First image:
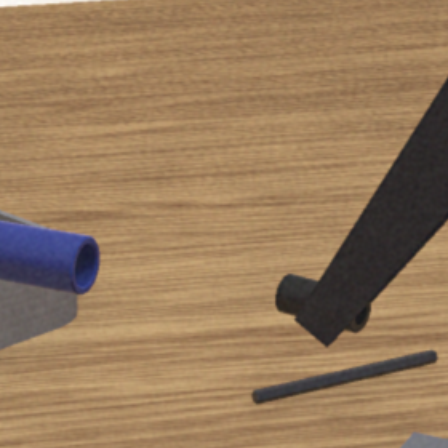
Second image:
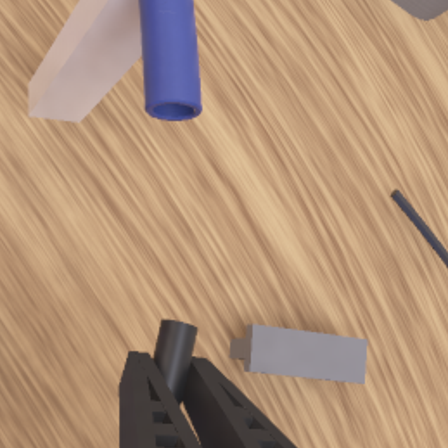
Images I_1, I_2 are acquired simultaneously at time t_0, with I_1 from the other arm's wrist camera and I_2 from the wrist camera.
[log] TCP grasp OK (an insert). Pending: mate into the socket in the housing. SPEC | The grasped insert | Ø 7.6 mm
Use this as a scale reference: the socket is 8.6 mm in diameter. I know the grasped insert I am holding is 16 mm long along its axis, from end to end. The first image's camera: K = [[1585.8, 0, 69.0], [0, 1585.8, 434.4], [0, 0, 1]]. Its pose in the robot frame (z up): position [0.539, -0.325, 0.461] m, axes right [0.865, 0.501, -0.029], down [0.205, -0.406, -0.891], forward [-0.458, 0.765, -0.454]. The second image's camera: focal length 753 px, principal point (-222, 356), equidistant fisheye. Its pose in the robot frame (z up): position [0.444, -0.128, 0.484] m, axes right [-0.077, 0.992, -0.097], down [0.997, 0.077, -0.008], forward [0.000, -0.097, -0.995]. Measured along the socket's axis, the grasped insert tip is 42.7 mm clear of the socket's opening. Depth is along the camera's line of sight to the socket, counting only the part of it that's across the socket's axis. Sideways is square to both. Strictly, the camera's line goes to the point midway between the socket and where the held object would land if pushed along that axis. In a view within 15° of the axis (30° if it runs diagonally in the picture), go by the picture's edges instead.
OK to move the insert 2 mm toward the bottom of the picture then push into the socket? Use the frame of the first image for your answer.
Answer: Not yet. Swing the insert's tail end 5° toward the top of the picture and 9° away from the viewer, pivoting on its leading end. Then make that move, and push it straight in.
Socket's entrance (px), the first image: (86, 265)
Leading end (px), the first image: (286, 293)
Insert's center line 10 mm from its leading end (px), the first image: (331, 305)
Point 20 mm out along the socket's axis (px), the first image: (175, 281)
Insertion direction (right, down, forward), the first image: [-0.87, -0.20, 0.46]
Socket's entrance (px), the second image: (173, 111)
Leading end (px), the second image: (179, 324)
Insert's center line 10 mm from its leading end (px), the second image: (168, 375)
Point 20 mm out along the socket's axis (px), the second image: (175, 208)
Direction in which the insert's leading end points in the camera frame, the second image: [0.25, -0.97, -0.03]
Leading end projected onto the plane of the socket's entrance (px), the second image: (180, 110)
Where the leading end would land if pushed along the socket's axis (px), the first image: (88, 258)
